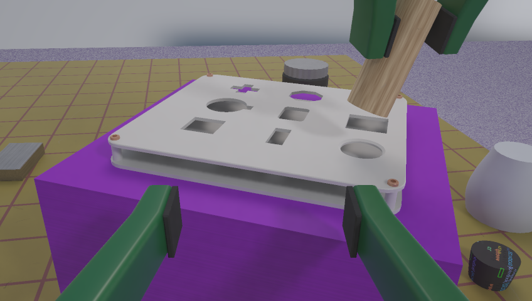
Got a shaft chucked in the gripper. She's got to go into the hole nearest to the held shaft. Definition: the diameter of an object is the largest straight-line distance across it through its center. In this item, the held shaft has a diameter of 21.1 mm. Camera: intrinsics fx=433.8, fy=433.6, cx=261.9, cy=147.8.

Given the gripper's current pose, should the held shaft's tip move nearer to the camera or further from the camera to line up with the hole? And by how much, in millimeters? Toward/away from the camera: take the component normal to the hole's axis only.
0.1 mm further
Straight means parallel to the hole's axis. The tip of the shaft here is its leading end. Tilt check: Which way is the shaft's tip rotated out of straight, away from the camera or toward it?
The tip is rotated 12° toward the camera.
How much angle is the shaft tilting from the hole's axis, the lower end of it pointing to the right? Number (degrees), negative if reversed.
-17
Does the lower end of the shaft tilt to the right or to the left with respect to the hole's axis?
left
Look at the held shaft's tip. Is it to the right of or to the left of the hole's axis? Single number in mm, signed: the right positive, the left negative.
0.0
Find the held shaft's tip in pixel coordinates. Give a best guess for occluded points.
(367, 108)
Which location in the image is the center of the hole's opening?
(361, 148)
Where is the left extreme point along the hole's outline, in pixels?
(340, 145)
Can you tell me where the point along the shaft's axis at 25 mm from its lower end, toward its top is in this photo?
(389, 59)
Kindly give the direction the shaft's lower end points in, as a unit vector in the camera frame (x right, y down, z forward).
[-0.36, 0.88, 0.30]
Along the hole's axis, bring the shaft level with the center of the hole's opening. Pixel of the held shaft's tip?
(361, 148)
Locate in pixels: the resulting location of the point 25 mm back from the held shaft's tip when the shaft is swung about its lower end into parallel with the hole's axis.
(374, 57)
